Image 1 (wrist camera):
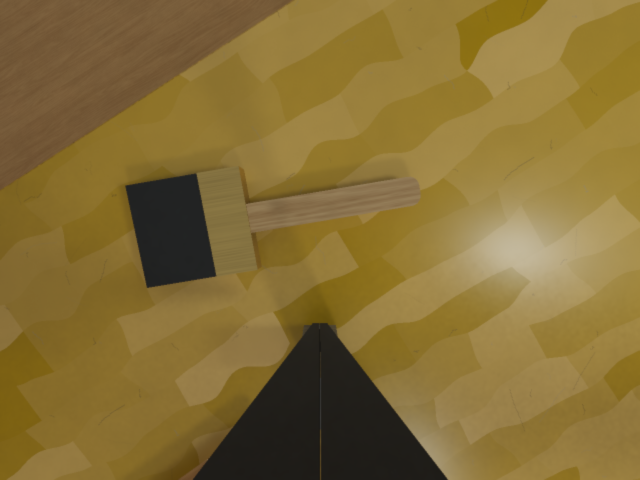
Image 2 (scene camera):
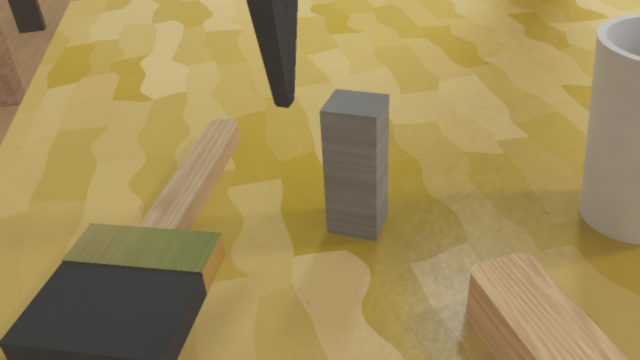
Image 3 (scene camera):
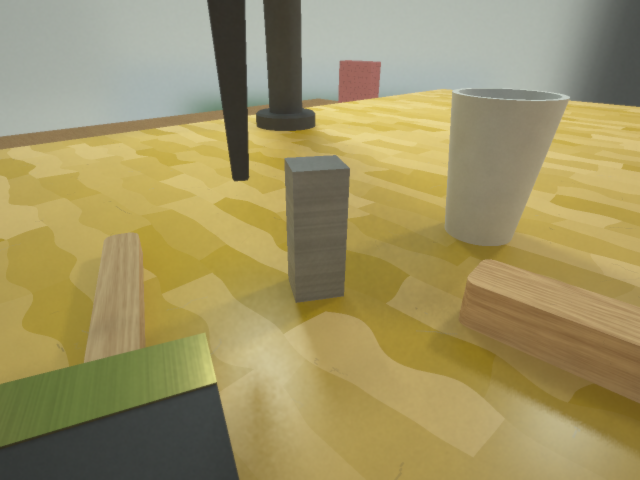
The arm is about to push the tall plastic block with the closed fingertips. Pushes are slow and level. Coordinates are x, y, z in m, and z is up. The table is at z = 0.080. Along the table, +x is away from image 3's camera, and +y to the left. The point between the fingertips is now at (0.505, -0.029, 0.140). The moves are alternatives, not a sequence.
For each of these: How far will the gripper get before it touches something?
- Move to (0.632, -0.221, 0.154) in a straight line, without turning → About 0.019 m
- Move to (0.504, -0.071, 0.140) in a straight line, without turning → About 0.019 m
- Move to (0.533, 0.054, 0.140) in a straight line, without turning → All the way
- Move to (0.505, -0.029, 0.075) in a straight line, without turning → About 0.061 m
